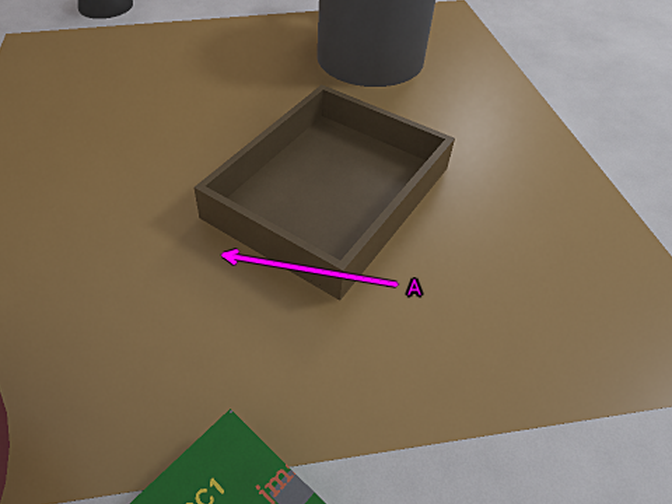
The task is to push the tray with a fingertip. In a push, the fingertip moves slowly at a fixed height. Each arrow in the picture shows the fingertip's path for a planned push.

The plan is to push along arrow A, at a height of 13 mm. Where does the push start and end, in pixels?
From [395, 284] to [224, 255]

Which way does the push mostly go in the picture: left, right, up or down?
left

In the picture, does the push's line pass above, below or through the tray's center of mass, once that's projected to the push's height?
Below it

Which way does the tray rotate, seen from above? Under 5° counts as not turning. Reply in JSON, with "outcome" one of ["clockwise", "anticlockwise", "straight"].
{"outcome": "clockwise"}
